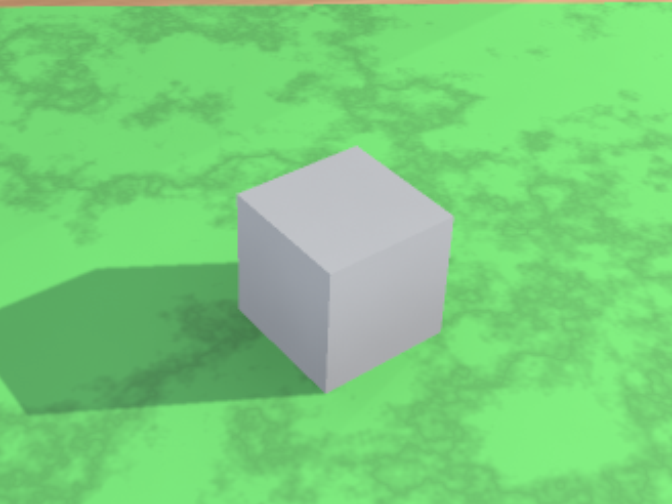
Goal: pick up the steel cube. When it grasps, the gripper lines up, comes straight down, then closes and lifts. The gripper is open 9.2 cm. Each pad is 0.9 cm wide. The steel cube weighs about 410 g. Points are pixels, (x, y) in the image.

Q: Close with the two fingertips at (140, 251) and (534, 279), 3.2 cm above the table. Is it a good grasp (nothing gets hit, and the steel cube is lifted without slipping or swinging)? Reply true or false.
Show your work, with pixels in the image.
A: Way in: clear.
The fingers overlap it by 0.6 cm from their tips.
They meet a corner or a slope.
That's too steep for friction to hold.
Answer: false
